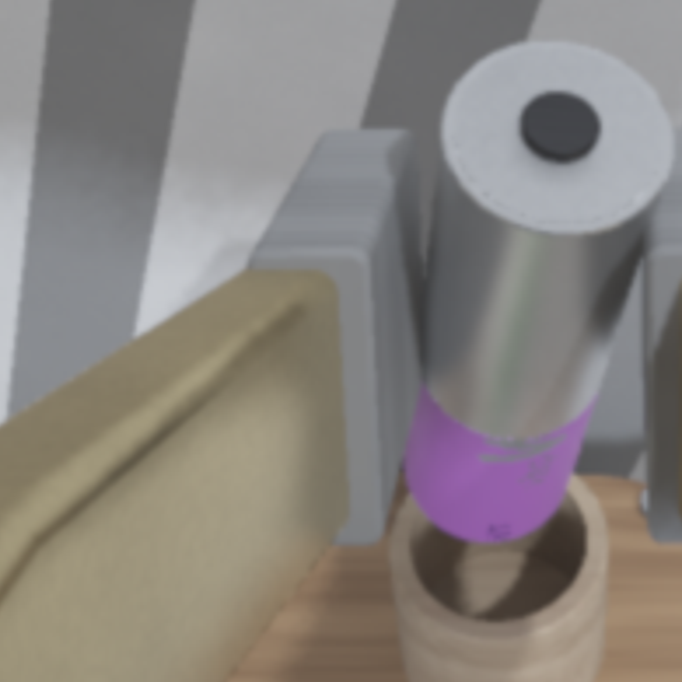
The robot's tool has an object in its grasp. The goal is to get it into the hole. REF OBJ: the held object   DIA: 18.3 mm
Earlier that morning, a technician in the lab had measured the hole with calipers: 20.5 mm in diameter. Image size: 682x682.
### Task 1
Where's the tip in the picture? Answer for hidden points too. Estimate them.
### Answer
[487, 461]
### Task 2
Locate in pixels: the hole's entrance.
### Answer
[499, 539]
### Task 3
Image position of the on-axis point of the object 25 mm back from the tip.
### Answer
[509, 359]
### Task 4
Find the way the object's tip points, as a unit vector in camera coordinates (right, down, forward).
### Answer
[-0.14, 0.60, 0.78]
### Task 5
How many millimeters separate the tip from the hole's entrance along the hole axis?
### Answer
14.2 mm
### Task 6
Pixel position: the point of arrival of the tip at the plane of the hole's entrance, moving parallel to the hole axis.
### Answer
[491, 533]
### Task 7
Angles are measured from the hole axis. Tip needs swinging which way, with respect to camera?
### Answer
Toward the camera.
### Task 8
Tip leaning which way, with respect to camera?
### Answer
Away from the camera.
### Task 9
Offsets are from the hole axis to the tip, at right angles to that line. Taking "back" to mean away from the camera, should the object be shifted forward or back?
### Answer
forward
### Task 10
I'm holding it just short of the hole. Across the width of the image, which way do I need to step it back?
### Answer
To the right.
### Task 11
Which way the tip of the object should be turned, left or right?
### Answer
It should be turned to the right.
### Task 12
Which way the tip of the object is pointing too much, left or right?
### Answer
It points too much to the left.
